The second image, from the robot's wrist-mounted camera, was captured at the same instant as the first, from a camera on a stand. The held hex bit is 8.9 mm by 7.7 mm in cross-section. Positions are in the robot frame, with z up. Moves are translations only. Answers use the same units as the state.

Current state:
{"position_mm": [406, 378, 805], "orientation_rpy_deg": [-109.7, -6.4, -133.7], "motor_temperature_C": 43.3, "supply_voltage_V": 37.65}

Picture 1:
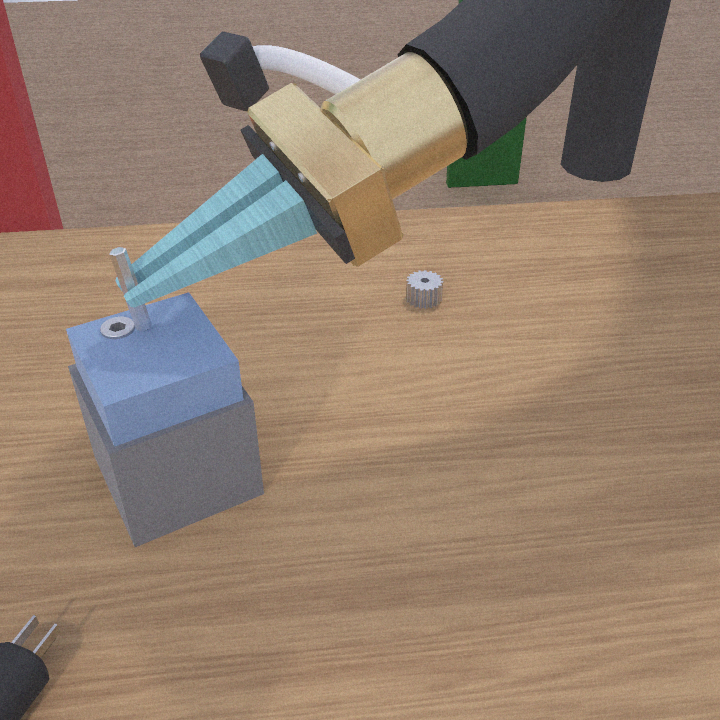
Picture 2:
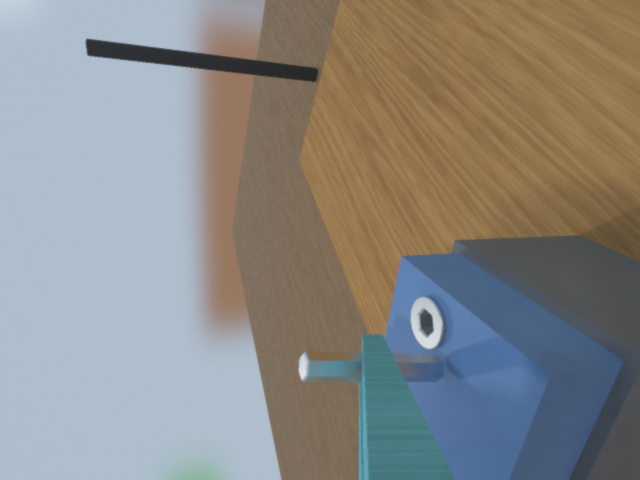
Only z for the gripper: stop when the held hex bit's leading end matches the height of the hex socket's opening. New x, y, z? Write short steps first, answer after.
Now at [406, 378, 805]
Move by [0, 0, -1]
x: 406 + 0 = 406
y: 378 + 0 = 378
z: 805 - 1 = 804
So: [406, 378, 804]
